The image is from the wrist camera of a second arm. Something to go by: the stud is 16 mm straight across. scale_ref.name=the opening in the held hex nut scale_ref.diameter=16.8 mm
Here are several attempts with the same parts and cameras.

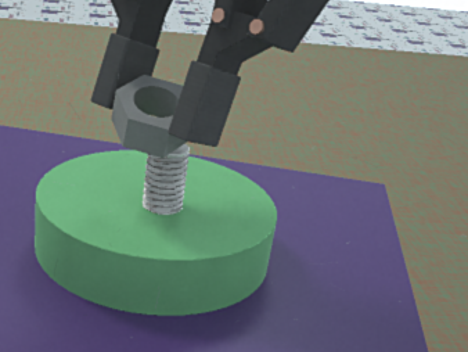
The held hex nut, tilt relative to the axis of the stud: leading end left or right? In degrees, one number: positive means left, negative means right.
+6
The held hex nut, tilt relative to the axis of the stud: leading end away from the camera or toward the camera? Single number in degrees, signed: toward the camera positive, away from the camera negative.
-20
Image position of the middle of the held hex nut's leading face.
[150, 130]
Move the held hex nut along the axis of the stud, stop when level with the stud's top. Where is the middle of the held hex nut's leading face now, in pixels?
[148, 143]
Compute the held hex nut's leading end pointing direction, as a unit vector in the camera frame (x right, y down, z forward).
[-0.19, 0.63, 0.76]

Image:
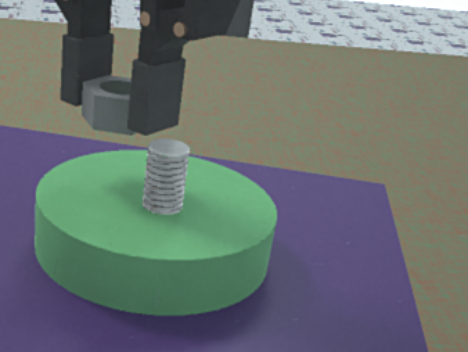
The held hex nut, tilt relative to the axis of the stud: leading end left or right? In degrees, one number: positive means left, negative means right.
0
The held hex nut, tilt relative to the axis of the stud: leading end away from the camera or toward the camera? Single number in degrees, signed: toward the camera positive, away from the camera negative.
0
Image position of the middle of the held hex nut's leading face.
[118, 121]
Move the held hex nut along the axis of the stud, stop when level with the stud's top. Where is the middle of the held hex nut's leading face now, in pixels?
[118, 123]
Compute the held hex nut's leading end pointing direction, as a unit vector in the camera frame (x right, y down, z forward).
[-0.10, 0.86, 0.49]

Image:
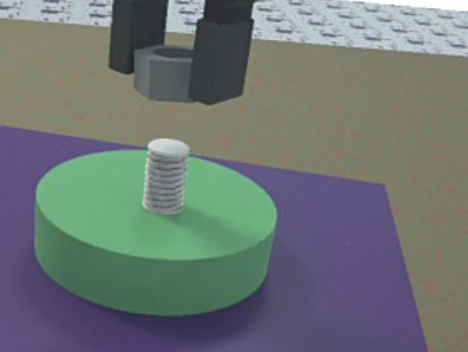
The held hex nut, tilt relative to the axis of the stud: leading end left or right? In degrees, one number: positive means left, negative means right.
-4
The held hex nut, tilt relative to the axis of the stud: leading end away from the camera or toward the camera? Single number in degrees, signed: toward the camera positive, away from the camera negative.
+3
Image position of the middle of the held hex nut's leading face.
[175, 92]
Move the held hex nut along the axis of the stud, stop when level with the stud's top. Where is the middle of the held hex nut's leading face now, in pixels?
[168, 151]
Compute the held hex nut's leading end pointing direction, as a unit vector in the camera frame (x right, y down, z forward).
[-0.04, 0.90, 0.44]

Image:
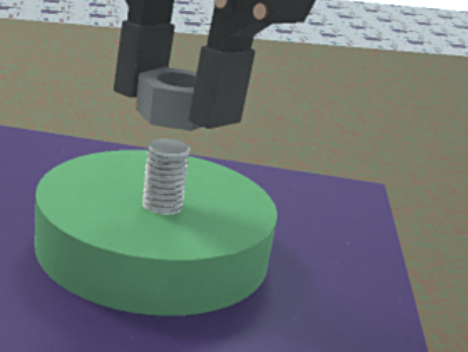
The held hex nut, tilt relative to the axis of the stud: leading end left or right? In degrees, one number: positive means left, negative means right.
0
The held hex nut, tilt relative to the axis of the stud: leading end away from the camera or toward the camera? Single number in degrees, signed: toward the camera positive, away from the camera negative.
0
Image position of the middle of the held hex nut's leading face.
[175, 116]
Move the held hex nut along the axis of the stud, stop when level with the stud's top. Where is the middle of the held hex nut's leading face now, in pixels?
[172, 145]
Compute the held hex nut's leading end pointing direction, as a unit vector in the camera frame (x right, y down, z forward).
[-0.10, 0.86, 0.49]

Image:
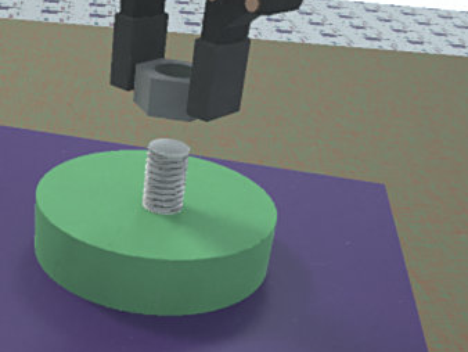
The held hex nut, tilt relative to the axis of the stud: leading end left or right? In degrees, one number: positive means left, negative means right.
0
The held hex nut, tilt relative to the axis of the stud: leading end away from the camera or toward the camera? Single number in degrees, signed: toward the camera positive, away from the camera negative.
0
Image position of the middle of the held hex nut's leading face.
[173, 107]
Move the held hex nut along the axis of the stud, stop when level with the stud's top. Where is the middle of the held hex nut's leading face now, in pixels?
[169, 146]
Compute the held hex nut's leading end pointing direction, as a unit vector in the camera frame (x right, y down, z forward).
[-0.10, 0.86, 0.49]

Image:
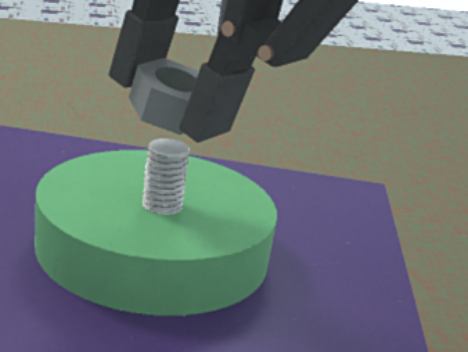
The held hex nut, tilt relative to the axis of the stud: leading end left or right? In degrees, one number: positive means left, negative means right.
+11
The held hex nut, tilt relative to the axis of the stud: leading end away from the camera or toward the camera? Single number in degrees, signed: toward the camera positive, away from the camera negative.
-9
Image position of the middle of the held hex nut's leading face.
[166, 112]
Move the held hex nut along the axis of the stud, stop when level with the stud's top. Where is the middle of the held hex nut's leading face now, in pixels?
[163, 142]
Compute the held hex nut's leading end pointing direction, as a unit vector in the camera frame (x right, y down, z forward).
[-0.29, 0.74, 0.61]

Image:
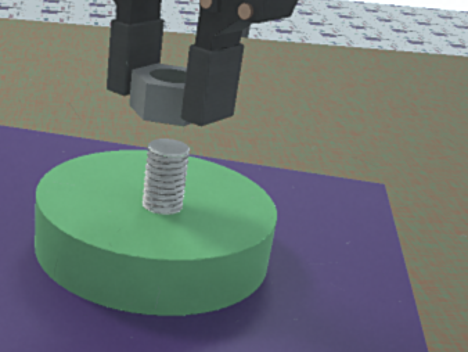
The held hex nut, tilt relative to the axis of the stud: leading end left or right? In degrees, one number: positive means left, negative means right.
0
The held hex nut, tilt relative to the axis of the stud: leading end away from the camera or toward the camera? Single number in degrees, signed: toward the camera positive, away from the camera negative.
0
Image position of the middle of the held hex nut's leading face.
[168, 112]
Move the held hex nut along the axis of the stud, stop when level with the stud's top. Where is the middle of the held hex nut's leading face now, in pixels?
[165, 141]
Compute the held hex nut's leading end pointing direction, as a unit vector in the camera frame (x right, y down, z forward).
[-0.10, 0.86, 0.49]

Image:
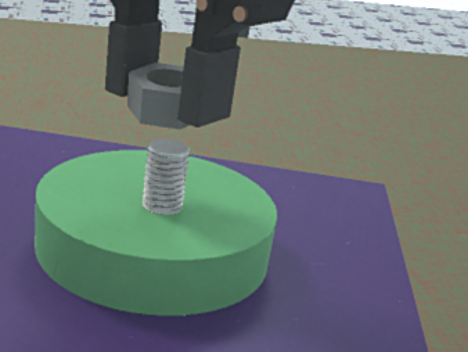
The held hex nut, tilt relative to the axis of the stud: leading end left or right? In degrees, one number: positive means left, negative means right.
-1
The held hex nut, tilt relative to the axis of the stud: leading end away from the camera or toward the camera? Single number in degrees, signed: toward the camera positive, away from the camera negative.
-5
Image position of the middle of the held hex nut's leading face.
[166, 112]
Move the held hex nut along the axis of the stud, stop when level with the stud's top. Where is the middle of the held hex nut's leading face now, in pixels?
[163, 138]
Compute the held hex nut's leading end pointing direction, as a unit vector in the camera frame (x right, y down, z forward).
[-0.08, 0.82, 0.57]
